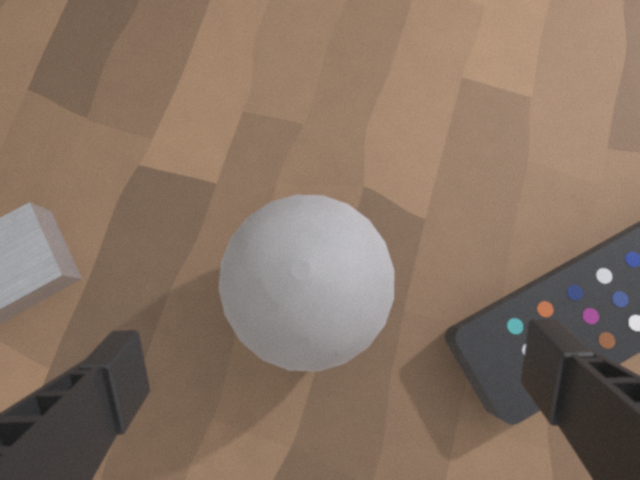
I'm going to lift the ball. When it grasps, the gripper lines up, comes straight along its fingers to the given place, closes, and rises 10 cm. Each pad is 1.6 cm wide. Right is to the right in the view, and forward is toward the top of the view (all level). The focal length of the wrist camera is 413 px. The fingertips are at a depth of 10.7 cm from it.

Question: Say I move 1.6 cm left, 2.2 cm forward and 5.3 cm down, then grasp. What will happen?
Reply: It's held firmly, and lifts cleanly.

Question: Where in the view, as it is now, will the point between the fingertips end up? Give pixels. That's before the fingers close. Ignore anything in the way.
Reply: [292, 290]
